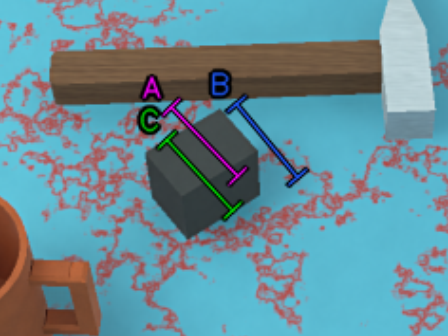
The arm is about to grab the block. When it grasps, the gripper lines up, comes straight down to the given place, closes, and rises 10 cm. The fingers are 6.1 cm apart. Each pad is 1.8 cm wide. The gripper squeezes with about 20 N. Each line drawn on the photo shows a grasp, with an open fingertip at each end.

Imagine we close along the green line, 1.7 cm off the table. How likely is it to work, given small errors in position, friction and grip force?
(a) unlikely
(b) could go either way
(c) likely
c
